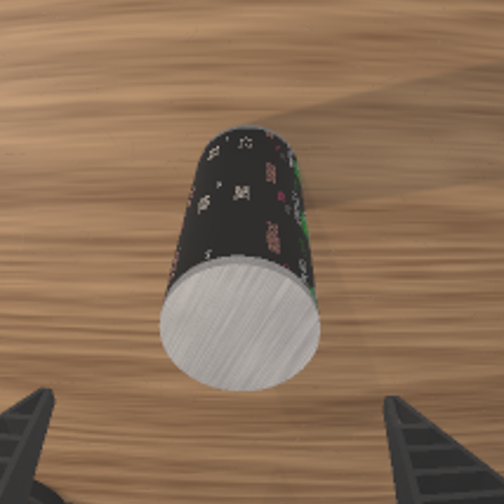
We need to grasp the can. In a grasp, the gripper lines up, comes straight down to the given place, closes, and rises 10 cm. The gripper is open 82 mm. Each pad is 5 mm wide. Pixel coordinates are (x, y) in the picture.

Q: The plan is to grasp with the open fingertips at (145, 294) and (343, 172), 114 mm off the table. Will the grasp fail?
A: Yes
